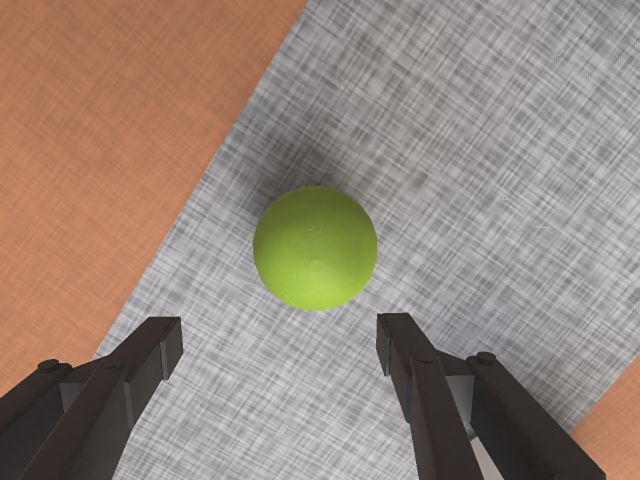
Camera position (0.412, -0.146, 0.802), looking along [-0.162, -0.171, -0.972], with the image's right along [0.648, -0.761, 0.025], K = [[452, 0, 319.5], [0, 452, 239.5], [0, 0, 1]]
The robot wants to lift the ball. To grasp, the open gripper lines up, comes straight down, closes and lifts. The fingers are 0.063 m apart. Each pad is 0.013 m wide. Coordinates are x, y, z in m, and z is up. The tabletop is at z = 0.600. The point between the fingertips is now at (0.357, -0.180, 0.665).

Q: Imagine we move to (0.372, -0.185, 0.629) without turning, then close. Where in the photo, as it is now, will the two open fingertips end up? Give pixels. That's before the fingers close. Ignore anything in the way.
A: (240, 276) and (397, 274)

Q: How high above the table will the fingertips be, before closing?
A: 0.029 m

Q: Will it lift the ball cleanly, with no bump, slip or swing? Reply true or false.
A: true

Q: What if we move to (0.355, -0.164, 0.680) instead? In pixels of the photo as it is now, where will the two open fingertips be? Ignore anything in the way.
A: (119, 329) and (337, 325)

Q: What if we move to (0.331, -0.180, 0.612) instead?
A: (179, 324) and (319, 322)

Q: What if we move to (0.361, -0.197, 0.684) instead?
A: (222, 388) and (438, 384)

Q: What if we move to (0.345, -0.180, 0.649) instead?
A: (175, 338) and (348, 335)

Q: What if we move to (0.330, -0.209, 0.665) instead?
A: (203, 439) and (385, 435)

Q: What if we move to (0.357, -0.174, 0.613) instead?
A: (203, 273) and (348, 271)

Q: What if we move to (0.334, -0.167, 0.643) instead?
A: (133, 331) and (301, 328)
